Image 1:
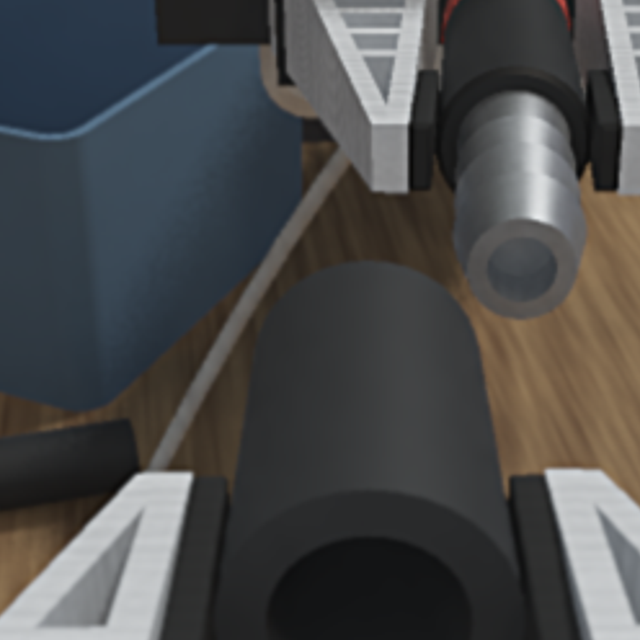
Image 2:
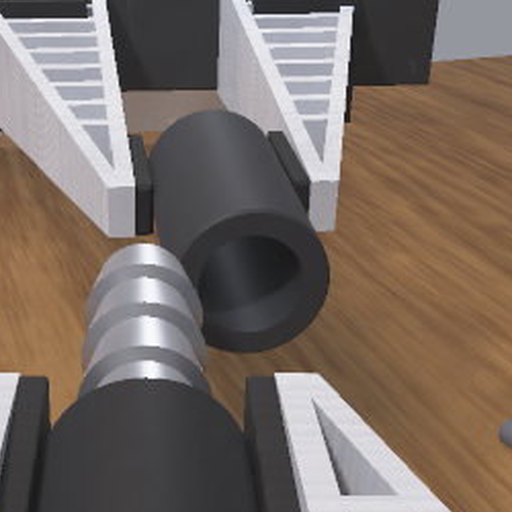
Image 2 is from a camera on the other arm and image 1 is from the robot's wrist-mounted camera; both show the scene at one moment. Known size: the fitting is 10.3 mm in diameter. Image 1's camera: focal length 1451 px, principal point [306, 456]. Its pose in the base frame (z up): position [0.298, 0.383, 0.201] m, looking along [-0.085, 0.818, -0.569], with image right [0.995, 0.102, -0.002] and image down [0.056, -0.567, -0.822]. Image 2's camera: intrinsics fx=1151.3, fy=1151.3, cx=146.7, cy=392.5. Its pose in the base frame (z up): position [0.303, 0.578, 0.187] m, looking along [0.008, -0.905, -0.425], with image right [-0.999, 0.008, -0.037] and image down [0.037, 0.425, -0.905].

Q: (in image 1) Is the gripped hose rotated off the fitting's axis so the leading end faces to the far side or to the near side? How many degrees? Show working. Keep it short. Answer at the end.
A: If it were straight, the gripped hose would be seen about 26° from end-on
It's seen about 25° from end-on
Its tail end leans 26 - 25 = 1° to the near side, so its leading end points to the far side
Answer: far side, 1 degree

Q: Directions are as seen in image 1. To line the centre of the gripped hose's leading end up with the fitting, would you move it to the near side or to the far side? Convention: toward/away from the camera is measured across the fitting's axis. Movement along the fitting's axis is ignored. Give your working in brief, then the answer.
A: Image 1: leading end at [366, 366], fitting at [521, 269]
Image 2: leading end at [251, 285], fitting at [142, 284]
Let g be the gap along the axis, d the offset away from image 1's camera, and s the offset to the right in image 1
s ≈ -10.8 mm
In image 1 it looks 5.8 mm out along the axis: 0.38 g + 0.92 d + 0.12 s = 5.8
In image 2 it looks -0.3 mm out along the axis: 0.42 g - 0.91 d - 0.01 s = -0.3
Solving: g = 8.3 mm, d = 4.3 mm
Answer: near side

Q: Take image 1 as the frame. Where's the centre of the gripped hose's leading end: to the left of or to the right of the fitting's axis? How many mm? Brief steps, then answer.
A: Leading end at [366, 366], fitting at [521, 269]
Gap along the axis ≈ 8.4 mm
Pushed straight on, it lands at [374, 317]
Its miss has a component of 145.4 px left
Scale that way ≈ 13.5 px/mm
Offset = 145.4 / 13.5 = 10.8 mm
Answer: left, 10.8 mm
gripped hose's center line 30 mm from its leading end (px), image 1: [368, 608]
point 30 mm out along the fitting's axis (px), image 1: [536, 476]
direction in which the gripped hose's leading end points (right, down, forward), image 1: [0.03, -0.48, 0.88]
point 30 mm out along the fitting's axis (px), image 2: [140, 173]
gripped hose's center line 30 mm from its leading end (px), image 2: [212, 177]
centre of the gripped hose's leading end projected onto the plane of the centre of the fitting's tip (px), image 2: [259, 322]
